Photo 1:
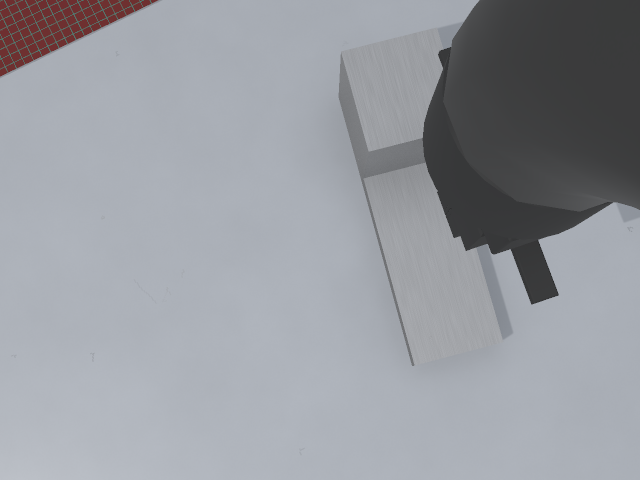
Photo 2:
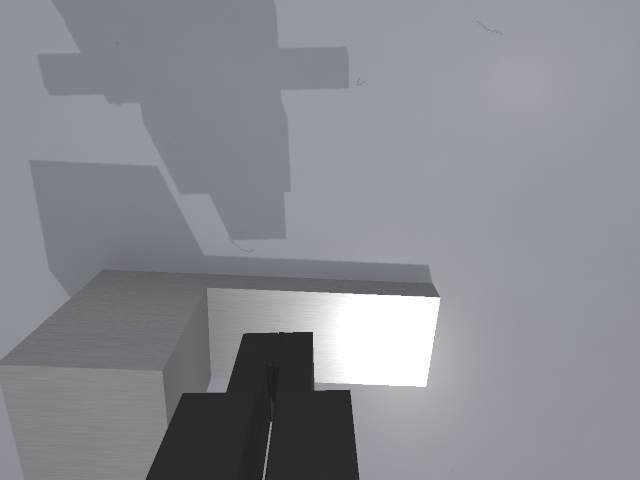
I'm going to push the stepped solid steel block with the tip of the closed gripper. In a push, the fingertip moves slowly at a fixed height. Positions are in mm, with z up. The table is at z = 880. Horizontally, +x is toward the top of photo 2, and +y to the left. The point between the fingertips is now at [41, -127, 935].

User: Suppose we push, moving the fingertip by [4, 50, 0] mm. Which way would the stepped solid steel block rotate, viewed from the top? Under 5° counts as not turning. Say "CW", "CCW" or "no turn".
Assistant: CCW
